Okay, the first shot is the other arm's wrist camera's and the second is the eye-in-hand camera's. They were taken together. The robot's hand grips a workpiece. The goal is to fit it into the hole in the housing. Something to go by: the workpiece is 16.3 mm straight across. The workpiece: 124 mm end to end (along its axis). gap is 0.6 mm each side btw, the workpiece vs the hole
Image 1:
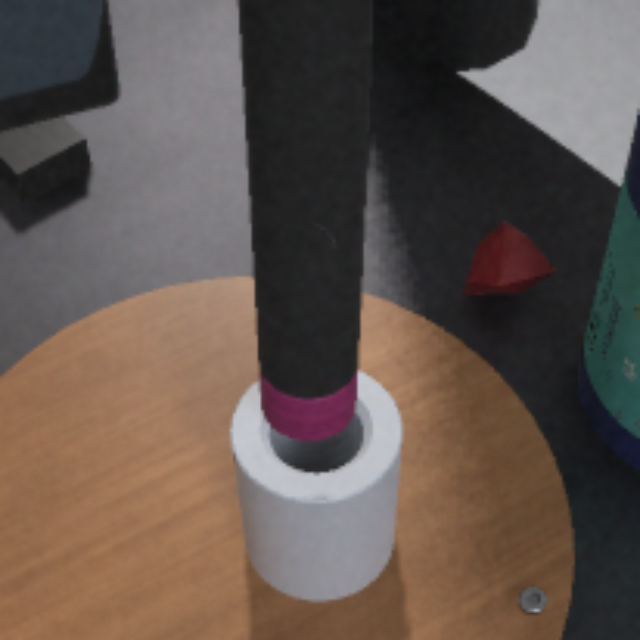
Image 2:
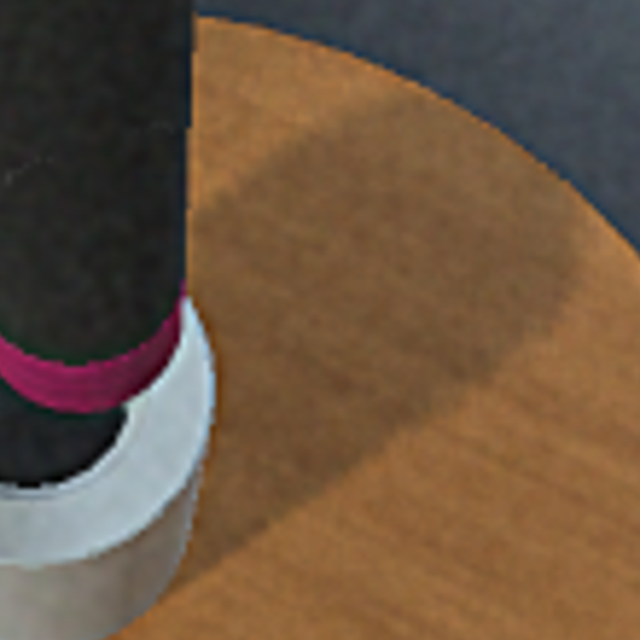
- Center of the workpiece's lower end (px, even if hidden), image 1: (308, 405)
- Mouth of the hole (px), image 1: (316, 428)
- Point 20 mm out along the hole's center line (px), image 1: (314, 360)
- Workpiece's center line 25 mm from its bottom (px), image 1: (308, 306)
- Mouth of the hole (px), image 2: (29, 383)
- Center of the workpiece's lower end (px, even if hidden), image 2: (82, 317)
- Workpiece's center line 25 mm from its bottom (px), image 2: (71, 196)
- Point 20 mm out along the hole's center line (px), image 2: (25, 304)
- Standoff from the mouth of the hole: 13.1 mm
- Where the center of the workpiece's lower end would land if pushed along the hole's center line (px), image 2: (81, 368)
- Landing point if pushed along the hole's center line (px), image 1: (310, 448)
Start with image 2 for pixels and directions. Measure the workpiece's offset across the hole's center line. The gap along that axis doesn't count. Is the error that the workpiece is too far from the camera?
Yes
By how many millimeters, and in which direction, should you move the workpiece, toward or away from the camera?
1.2 mm toward the camera
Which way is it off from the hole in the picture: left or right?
Right
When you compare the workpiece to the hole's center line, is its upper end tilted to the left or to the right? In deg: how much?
2° left
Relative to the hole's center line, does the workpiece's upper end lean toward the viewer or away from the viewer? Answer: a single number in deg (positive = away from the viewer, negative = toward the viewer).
0
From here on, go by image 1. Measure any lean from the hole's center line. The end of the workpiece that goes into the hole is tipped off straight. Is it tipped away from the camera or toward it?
toward
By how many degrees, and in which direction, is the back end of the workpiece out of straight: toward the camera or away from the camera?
2°, away from the camera
